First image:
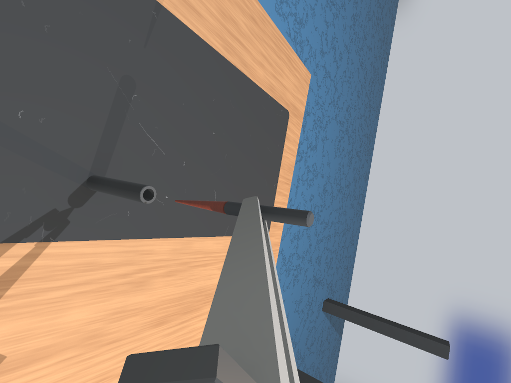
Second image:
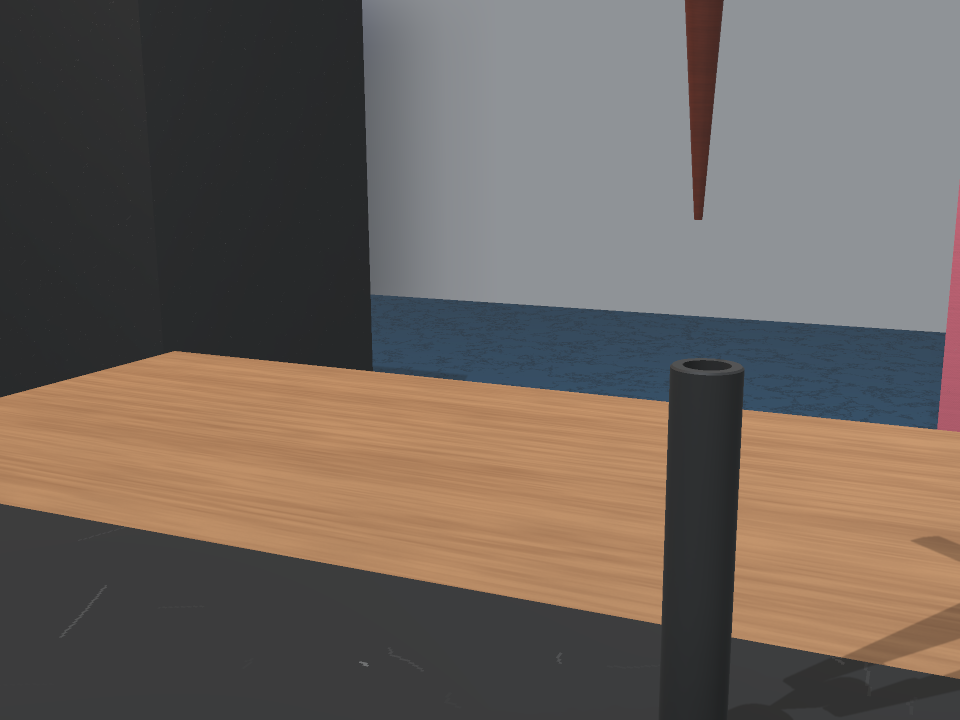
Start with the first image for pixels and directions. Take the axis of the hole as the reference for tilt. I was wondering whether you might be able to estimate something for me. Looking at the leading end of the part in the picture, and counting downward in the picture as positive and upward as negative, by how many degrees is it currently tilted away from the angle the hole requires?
+3°
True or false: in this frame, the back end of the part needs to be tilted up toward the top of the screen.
False
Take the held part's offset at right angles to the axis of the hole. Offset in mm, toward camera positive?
-2.9 mm
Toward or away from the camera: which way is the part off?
Away from the camera
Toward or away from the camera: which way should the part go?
Toward the camera
